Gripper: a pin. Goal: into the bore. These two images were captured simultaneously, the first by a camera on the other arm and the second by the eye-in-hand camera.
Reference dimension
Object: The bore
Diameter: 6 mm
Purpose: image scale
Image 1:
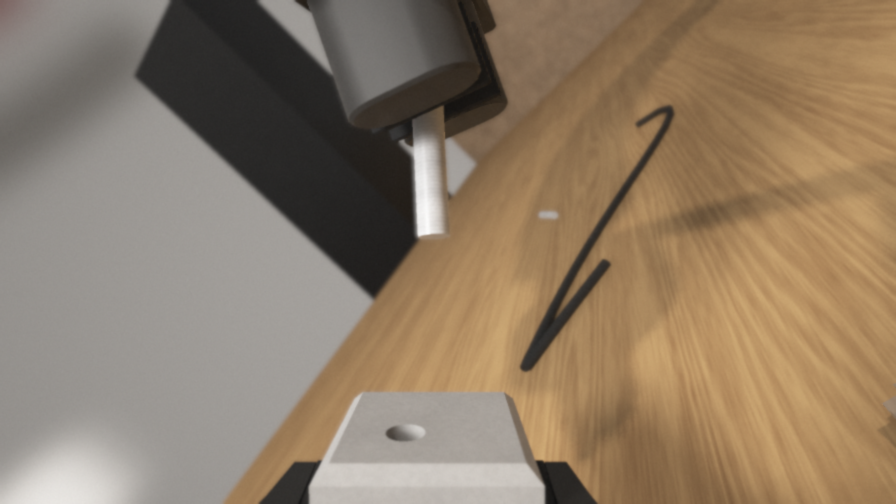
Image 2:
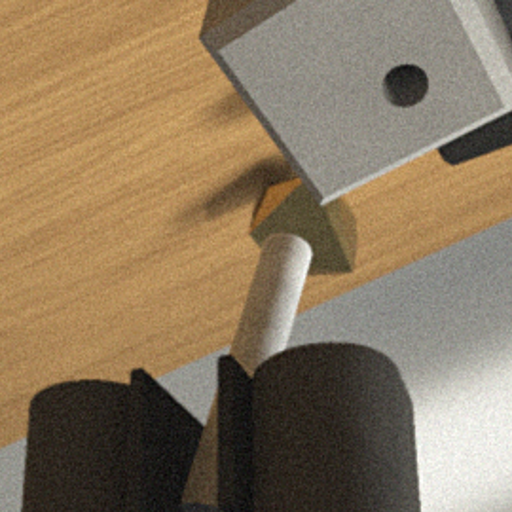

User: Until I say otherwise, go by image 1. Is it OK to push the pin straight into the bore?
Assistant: No. Swing the pin's rear end 2° right and 13° to the near side, pivoting on its leading end. Move the pin 4.7 mm left and 12.6 mm to the near side. Then slide it straight in.
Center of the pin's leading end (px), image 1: (434, 236)
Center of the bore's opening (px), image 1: (405, 432)
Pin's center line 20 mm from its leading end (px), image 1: (428, 125)
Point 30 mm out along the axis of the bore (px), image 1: (404, 232)
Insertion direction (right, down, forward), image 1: [0.00, 1.00, 0.07]
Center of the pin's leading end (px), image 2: (287, 250)
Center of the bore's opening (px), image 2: (405, 86)
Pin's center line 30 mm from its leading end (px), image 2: (217, 480)
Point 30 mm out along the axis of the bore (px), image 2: (406, 234)
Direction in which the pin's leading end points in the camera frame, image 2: [0.26, -0.85, 0.45]
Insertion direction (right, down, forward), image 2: [0.12, -0.78, 0.62]
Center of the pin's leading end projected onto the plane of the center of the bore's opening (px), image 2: (303, 110)
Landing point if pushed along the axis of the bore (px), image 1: (434, 401)
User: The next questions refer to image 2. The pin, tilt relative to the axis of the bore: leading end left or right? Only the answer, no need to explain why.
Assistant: Right
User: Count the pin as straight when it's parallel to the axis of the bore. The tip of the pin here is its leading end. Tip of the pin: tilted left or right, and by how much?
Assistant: Right by 9°
